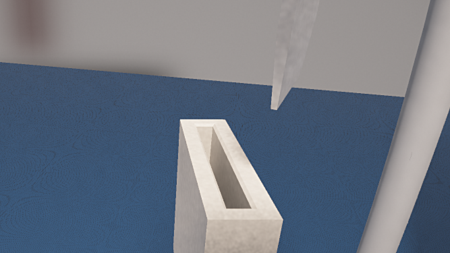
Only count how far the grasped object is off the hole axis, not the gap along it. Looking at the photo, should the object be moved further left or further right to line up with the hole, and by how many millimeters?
Further left, 7.8 mm
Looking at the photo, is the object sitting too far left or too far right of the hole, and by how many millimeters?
Too far right, 7.8 mm
